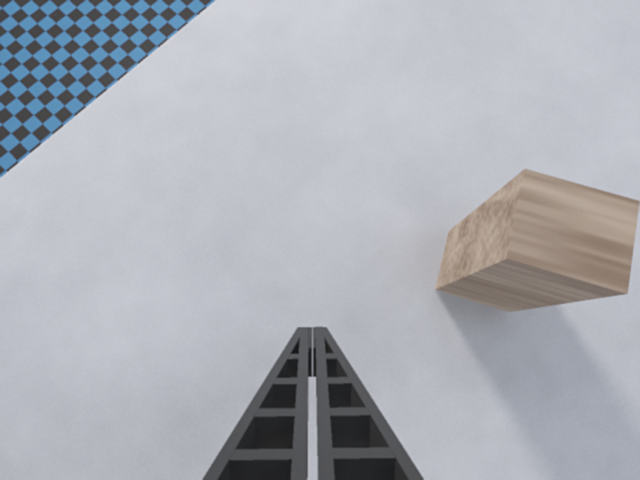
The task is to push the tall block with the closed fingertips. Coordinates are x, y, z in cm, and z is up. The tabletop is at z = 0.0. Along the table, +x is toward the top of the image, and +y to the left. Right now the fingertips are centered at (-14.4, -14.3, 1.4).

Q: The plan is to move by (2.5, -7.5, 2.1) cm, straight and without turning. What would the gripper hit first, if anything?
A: The tall block
